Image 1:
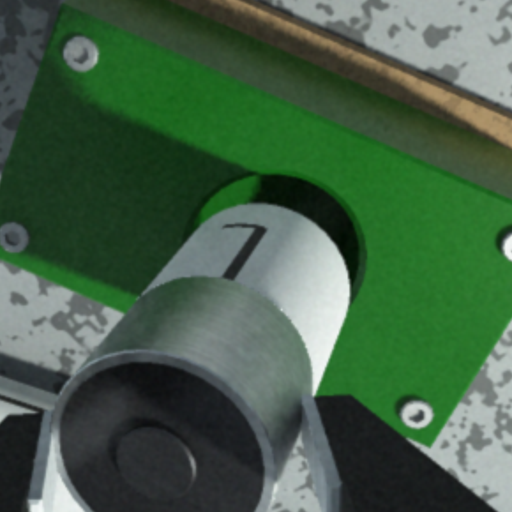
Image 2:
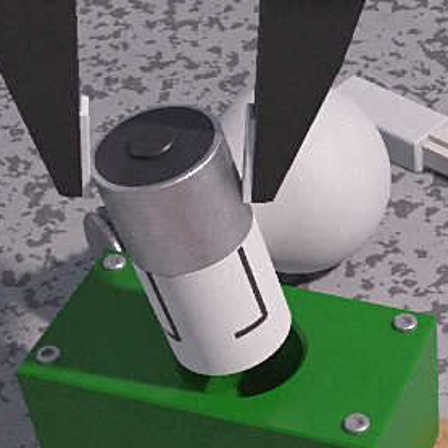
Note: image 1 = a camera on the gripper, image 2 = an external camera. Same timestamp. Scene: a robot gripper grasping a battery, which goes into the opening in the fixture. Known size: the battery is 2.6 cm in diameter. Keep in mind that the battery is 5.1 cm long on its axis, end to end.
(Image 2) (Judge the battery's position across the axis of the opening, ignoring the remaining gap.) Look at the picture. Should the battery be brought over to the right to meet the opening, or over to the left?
right
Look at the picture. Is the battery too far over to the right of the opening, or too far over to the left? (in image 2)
left
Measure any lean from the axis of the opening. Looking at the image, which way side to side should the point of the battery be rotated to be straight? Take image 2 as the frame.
Left
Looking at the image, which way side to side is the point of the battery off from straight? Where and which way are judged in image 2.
Right
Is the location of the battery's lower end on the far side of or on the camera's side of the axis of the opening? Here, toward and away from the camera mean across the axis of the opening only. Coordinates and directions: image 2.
Camera's side
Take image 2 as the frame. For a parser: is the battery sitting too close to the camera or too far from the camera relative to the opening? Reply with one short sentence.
It is too close to the camera.
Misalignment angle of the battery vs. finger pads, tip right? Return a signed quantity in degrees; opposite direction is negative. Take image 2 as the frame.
19
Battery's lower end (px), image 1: (262, 285)
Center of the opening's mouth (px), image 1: (272, 258)
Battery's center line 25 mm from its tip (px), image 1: (219, 358)
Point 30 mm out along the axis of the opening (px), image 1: (261, 341)
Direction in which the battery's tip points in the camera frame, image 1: [0.33, -0.38, 0.86]
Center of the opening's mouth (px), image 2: (241, 350)
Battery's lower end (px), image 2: (232, 331)
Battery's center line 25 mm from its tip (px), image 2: (195, 244)
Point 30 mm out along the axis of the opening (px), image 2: (223, 243)
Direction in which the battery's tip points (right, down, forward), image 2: [0.17, 0.64, 0.75]
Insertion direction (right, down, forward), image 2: [0.01, 0.68, 0.74]
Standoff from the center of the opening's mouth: 7.2 mm
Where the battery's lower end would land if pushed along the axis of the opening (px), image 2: (236, 355)
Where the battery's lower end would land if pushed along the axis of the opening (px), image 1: (265, 267)
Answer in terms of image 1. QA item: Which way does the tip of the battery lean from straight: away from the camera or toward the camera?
The tip leans 2° toward the camera.
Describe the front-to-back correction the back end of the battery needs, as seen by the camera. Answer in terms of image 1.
Leaning toward the camera
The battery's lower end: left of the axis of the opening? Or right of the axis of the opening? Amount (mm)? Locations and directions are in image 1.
0.9 mm left
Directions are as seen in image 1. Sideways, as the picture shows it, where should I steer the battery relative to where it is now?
Further right
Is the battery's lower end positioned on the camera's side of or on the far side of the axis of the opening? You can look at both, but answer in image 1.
Far side
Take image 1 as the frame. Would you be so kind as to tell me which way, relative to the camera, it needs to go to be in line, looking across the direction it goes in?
Toward the camera
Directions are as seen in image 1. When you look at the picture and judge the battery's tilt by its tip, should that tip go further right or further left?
The tip should go further left.
